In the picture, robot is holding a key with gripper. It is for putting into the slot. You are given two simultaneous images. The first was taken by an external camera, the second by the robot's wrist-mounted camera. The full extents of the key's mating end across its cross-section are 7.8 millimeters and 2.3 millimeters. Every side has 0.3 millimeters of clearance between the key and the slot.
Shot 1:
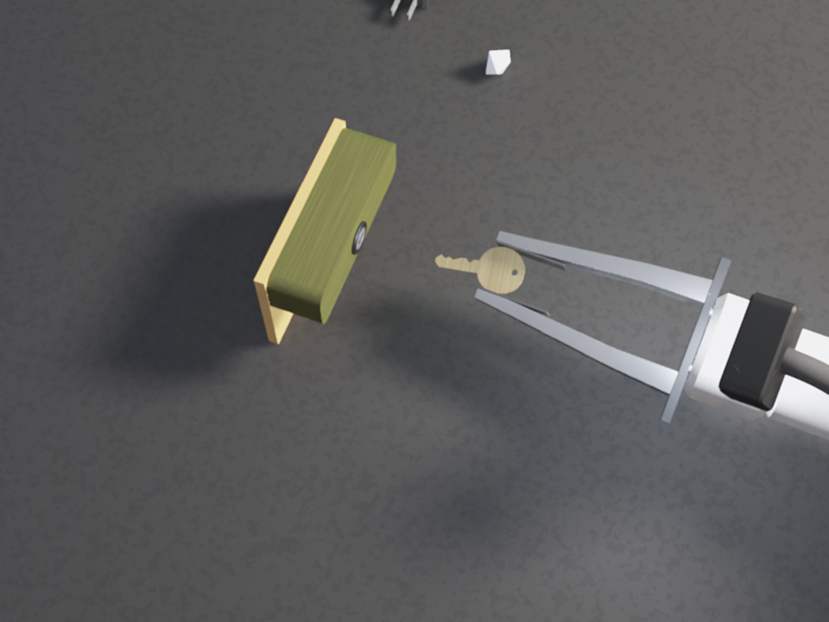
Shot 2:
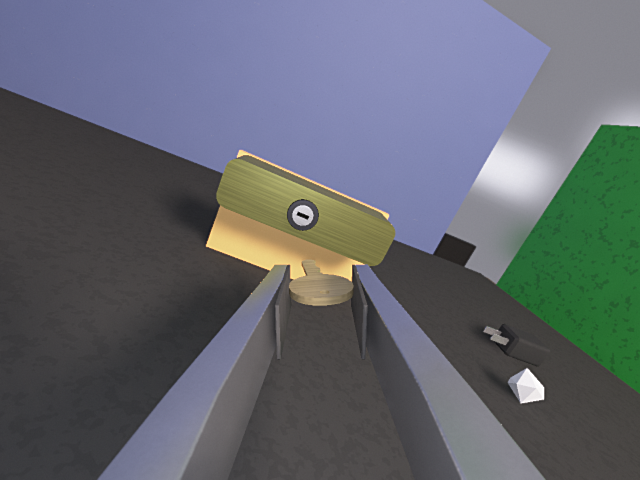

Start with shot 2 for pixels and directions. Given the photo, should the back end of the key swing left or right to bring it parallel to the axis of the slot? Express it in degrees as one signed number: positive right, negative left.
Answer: -8

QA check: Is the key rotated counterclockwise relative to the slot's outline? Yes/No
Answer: Yes

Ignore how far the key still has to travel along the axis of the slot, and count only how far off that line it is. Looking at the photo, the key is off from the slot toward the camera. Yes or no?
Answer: No

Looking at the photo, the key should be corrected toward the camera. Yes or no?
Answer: Yes

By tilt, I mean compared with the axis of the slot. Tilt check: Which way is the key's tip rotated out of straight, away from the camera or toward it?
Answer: The tip is rotated 5° away from the camera.

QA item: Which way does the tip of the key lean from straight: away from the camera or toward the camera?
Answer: The tip leans 5° away from the camera.

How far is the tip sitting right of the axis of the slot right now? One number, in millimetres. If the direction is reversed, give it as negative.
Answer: +3.6
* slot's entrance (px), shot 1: (360, 238)
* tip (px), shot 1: (435, 259)
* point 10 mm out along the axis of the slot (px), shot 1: (376, 243)
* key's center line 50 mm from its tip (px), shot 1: (516, 273)
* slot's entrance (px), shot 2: (302, 215)
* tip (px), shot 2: (307, 261)
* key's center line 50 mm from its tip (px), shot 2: (325, 297)
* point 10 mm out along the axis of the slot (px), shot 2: (302, 219)
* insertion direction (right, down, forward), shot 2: [-0.04, -0.33, 0.94]
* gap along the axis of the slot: 45.0 mm
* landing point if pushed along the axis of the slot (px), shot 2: (307, 236)
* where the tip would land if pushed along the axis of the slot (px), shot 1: (366, 237)

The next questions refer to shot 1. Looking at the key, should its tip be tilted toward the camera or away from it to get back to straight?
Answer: toward

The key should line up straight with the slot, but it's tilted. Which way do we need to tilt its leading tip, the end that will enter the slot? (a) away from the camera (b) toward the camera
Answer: b
